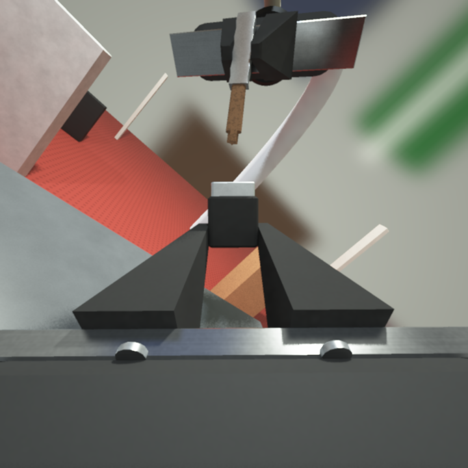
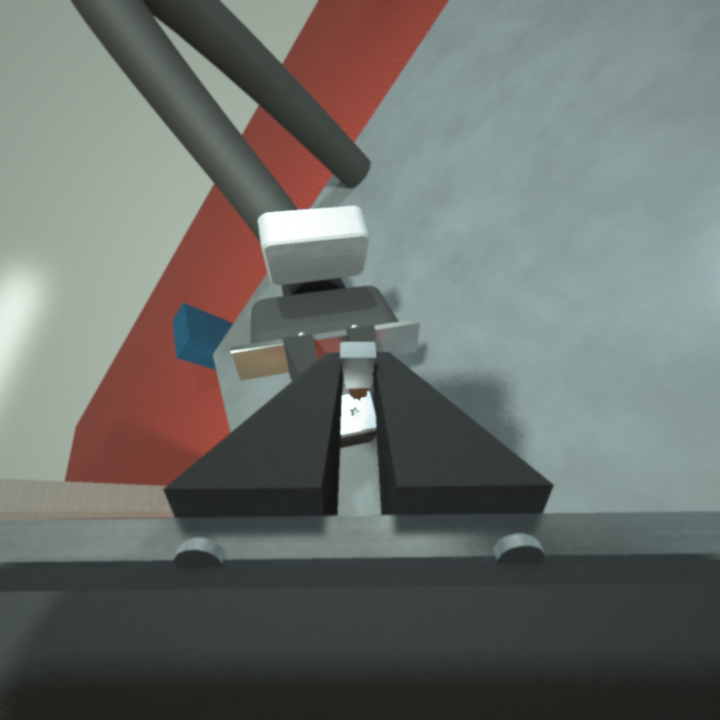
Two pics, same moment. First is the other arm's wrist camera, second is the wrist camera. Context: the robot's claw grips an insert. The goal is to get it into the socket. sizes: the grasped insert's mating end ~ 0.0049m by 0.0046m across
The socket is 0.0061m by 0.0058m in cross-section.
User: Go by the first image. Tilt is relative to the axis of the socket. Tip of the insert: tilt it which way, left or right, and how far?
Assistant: 6.8° to the right

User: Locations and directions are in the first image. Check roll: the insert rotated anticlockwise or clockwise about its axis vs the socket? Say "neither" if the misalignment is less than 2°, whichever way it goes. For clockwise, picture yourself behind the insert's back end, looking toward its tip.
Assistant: clockwise

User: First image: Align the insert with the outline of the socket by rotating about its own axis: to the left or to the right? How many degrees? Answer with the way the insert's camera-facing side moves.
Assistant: 11.7° right

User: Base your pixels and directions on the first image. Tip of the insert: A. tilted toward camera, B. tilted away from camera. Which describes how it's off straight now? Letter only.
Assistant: A

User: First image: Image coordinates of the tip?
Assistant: [232, 142]

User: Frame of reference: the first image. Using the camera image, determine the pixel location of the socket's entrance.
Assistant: [232, 185]

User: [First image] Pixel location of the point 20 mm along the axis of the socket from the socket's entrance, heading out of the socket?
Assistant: [232, 140]

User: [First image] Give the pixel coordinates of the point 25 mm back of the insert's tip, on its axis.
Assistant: [238, 89]

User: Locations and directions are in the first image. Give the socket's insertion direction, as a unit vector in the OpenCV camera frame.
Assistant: [0.01, 1.00, 0.05]

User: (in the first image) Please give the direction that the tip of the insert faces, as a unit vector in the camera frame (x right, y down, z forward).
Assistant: [-0.11, 0.99, -0.07]

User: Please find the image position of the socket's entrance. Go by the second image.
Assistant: [354, 412]

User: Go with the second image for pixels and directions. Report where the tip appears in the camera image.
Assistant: [358, 396]

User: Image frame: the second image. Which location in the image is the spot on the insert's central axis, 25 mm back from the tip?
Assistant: [358, 383]

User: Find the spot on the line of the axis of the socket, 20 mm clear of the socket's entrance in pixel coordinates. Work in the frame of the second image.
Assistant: [358, 398]

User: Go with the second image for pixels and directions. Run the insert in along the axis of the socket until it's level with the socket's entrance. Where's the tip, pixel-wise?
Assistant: [354, 409]

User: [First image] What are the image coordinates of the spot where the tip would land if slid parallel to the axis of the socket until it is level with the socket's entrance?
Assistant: [232, 185]

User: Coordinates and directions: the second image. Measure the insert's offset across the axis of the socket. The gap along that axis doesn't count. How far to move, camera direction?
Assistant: 1.3 mm toward the camera.
